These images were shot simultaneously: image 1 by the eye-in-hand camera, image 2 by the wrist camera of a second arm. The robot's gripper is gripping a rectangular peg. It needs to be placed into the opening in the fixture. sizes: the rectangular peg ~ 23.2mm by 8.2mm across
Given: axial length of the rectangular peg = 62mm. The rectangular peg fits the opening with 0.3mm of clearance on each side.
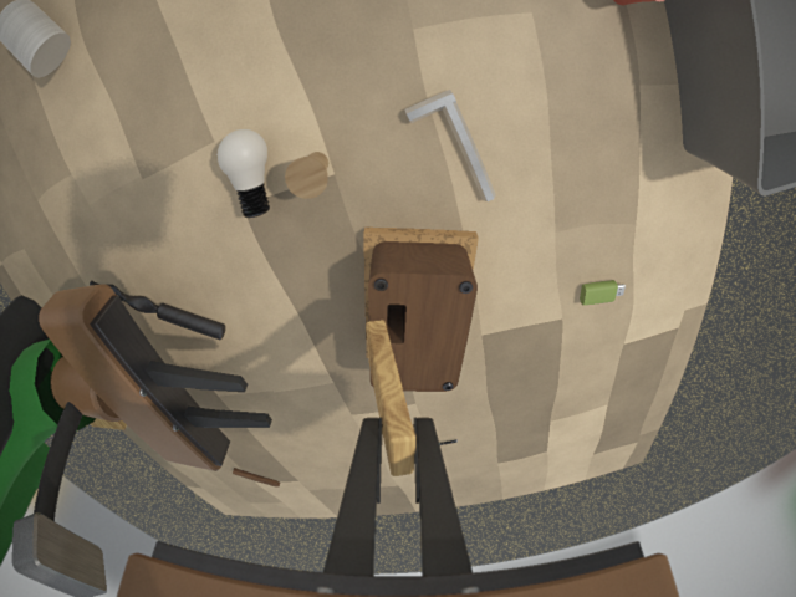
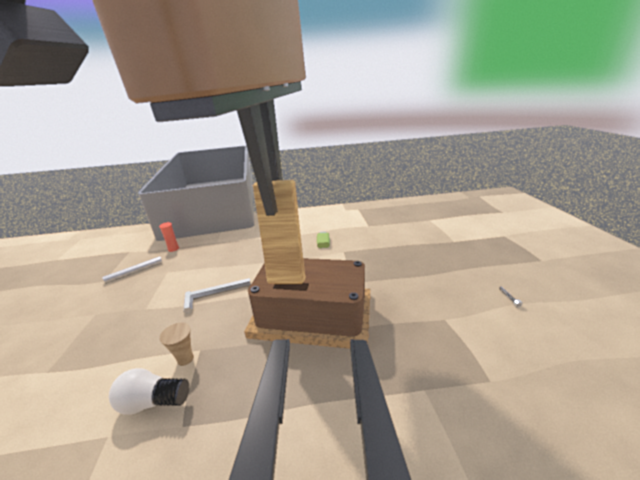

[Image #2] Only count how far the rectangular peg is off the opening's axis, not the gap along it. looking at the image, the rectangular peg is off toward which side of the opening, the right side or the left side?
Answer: the left side
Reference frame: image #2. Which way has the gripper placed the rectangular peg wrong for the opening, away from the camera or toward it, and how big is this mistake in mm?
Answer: Toward the camera, 8.5 mm.
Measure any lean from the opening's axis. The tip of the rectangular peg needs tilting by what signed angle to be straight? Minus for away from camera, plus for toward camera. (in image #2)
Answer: -10.9°
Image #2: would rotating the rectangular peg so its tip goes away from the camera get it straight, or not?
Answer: yes
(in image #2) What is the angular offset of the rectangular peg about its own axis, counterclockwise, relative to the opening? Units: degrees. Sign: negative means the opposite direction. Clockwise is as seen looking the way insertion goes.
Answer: 2.0
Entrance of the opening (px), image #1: [396, 324]
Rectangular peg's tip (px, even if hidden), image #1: [376, 340]
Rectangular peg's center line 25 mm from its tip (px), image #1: [384, 380]
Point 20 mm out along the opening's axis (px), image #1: [395, 355]
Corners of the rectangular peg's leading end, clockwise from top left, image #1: [368, 322], [382, 320], [383, 357], [370, 358]
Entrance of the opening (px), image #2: [290, 285]
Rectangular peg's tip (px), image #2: [286, 281]
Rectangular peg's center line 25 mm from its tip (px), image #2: [281, 243]
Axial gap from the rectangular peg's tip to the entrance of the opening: 10.3 mm
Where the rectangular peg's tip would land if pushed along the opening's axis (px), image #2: [288, 294]
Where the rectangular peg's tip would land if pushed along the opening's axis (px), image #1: [377, 325]
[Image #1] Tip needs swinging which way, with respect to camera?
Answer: Toward the camera.
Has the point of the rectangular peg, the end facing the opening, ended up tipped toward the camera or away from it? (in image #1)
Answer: Away from it
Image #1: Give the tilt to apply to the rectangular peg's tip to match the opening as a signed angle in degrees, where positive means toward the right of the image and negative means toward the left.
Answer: +10.4°
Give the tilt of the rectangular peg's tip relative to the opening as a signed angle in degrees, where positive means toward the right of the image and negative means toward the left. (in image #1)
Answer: -10.4°
